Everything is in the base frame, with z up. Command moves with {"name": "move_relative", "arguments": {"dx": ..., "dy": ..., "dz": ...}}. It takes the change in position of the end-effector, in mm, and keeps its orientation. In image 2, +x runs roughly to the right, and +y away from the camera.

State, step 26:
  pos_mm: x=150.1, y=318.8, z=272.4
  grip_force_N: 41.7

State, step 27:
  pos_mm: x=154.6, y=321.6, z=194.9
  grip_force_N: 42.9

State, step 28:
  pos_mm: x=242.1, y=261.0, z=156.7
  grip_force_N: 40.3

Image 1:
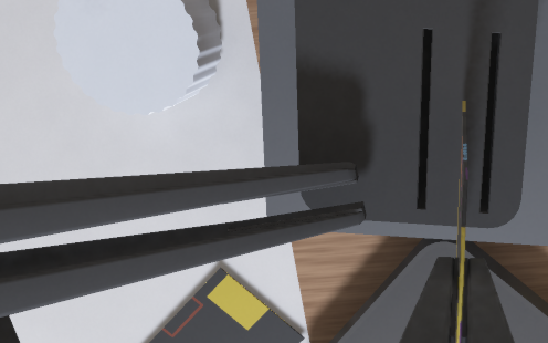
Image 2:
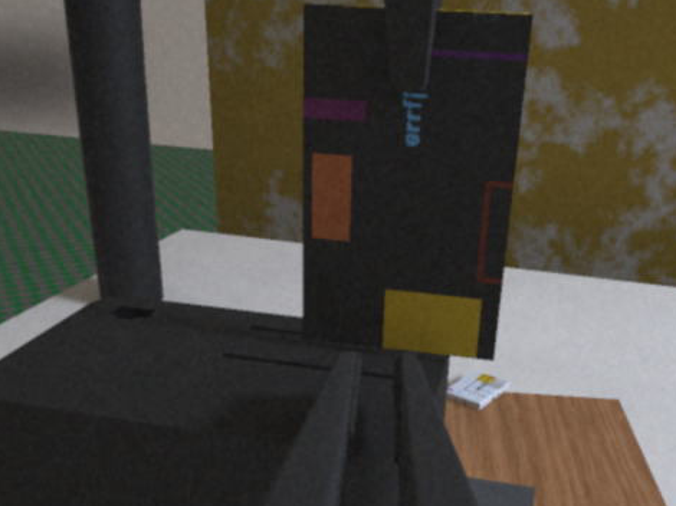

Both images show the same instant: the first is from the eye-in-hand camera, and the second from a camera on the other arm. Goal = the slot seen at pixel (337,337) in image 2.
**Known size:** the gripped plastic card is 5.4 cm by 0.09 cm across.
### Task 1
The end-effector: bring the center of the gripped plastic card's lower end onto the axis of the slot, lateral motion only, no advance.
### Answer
{"name": "move_relative", "arguments": {"dx": -17.0, "dy": 11.8, "dz": 0.0}}
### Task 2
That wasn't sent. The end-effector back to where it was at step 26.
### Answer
{"name": "move_relative", "arguments": {"dx": -92.0, "dy": 57.8, "dz": 115.7}}
